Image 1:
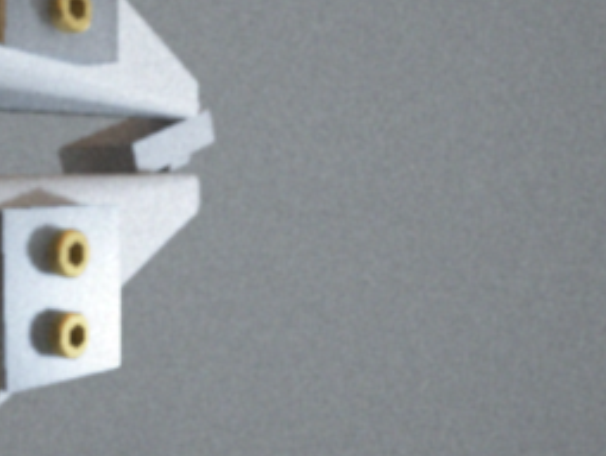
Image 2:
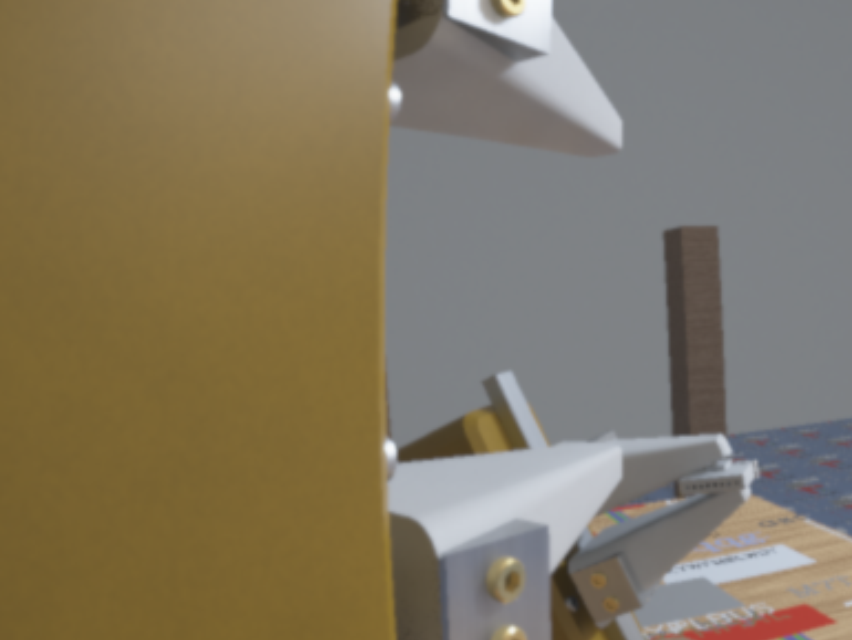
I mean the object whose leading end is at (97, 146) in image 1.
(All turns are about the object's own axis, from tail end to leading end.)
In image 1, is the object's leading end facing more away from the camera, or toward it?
away

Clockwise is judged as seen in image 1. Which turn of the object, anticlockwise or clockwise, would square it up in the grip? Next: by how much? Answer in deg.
clockwise, 16.9°

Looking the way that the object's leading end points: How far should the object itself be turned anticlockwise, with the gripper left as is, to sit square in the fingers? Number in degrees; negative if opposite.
-16.9

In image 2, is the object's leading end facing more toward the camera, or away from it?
toward

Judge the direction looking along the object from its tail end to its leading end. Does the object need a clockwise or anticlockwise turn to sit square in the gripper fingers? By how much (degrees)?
clockwise, 16.9°
